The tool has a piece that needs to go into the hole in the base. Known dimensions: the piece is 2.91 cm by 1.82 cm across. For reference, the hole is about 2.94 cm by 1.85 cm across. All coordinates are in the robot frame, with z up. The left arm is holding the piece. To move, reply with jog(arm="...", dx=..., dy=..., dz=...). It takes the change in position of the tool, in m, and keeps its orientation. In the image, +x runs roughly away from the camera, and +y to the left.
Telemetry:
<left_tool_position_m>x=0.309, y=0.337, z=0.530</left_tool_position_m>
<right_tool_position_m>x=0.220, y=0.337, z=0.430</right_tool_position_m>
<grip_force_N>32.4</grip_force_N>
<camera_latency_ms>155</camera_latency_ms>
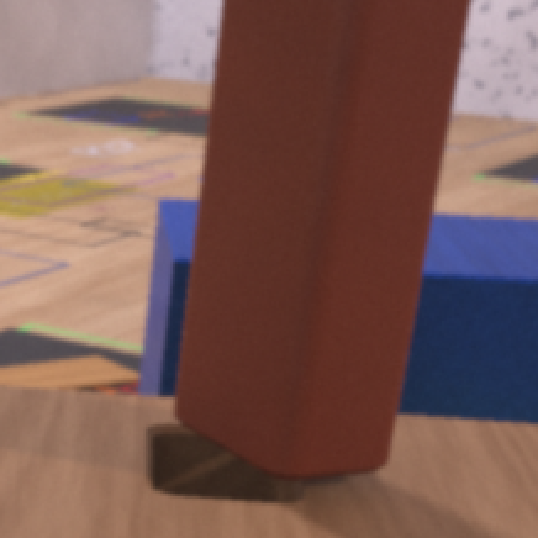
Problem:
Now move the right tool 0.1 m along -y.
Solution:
jog(arm="right", dx=0.000, dy=-0.100, dz=0.000)
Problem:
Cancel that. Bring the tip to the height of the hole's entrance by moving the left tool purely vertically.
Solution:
jog(arm="left", dx=0.000, dy=0.000, dz=-0.002)
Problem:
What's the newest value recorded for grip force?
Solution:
32.4 N
